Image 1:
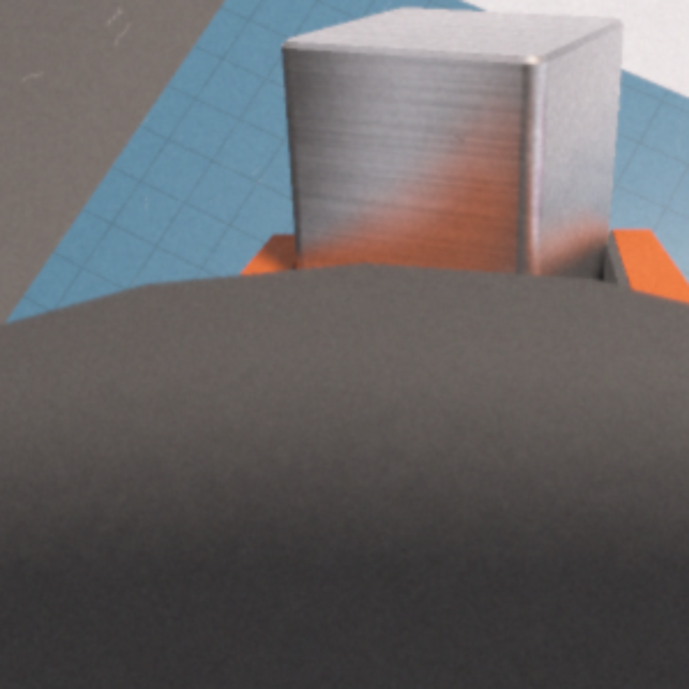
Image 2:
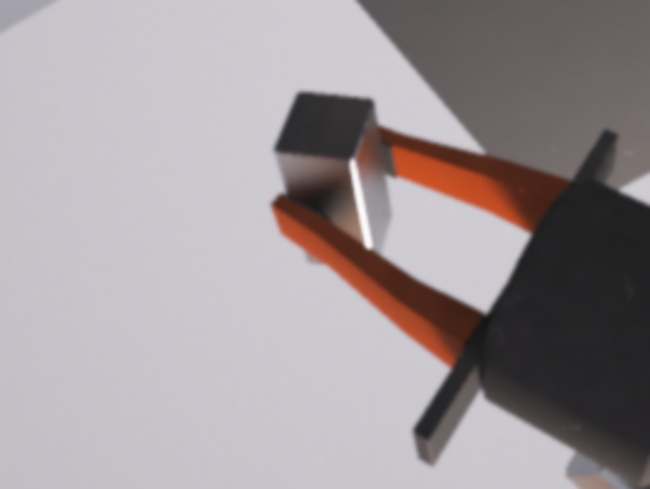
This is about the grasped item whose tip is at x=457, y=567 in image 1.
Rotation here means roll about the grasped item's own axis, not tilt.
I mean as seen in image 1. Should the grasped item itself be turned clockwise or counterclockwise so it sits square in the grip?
Counterclockwise
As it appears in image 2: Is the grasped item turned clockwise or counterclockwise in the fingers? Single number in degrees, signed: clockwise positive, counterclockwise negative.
-22.1
